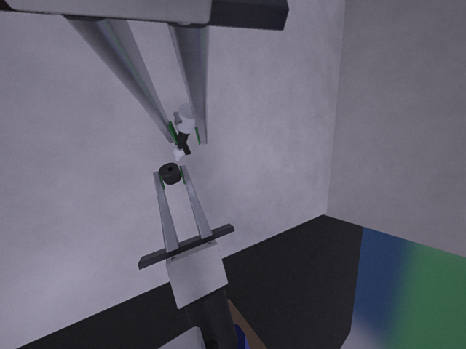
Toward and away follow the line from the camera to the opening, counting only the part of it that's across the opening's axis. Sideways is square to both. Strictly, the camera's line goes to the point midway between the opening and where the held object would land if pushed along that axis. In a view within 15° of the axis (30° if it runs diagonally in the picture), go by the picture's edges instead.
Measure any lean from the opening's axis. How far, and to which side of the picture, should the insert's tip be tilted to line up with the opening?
16° to the right
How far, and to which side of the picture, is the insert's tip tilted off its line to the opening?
16° to the left
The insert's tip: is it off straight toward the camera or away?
Away, by 16°.
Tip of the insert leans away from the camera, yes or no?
Yes
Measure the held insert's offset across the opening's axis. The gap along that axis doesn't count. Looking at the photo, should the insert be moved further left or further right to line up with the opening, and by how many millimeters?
Further left, 9.2 mm
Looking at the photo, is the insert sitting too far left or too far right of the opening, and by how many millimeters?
Too far right, 9.2 mm
